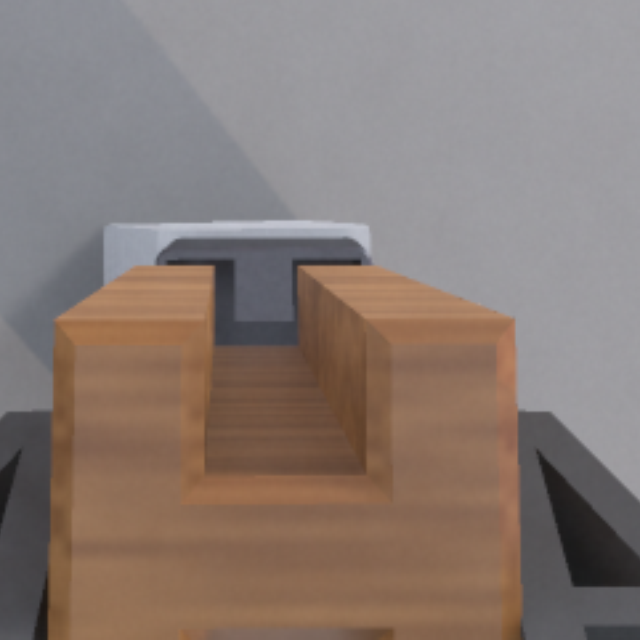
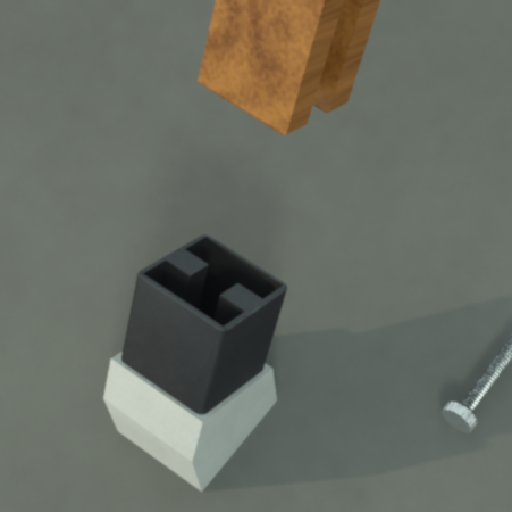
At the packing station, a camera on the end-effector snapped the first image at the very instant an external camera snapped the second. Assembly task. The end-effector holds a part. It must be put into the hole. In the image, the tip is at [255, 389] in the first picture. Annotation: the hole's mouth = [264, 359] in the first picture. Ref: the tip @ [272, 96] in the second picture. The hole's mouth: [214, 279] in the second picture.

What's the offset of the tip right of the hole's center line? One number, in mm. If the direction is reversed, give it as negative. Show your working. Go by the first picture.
Tip at [255, 389], hole at [264, 359]
Gap along the axis ≈ 52.4 mm
Pushed straight in, it lands at [258, 336]
Its miss has a component of 6.2 px left
Scale that way ≈ 7.91 px/mm
Offset = 6.2 / 7.91 = 0.8 mm
=> -0.8
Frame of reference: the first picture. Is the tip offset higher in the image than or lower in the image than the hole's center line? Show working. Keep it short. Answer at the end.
Tip at [255, 389], hole at [264, 359]
Gap along the axis ≈ 52.4 mm
Pushed straight in, it lands at [258, 336]
Its miss has a component of 22.7 px up in the image
Scale that way ≈ 8.12 px/mm
Offset = 22.7 / 8.12 = 2.8 mm
=> Higher
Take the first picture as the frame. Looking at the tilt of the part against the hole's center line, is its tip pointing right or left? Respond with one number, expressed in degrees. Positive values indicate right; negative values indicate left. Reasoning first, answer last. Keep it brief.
Tip at [255, 389]
50 mm back along its center line: [267, 455]
If it were straight, that would be at [251, 476]
The difference has a component of 15.6 px right
At about 13.86 px/mm, that's 15.6 / 13.86 = 1.1 mm
Its back end leans asin(1.1 / 50) = 1° that way, so its tip points left
=> -1
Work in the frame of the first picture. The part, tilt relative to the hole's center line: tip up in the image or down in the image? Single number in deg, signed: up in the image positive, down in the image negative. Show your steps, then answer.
Tip at [255, 389]
50 mm back along its center line: [267, 455]
If it were straight, that would be at [251, 476]
The difference has a component of 20.6 px up in the image
At about 14.36 px/mm, that's 20.6 / 14.36 = 1.4 mm
Its back end leans asin(1.4 / 50) = 2° that way, so its tip points down in the image
=> -2
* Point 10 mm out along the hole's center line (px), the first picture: [264, 368]
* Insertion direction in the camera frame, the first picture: [-0.01, 0.15, 0.99]
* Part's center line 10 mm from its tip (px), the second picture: [283, 55]
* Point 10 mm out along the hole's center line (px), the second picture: [222, 246]
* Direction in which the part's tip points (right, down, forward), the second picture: [-0.26, 0.74, 0.62]
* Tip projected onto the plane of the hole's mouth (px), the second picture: [225, 284]
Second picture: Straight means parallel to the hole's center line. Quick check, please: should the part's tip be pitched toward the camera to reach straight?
Yes
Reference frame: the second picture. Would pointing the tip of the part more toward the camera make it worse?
No
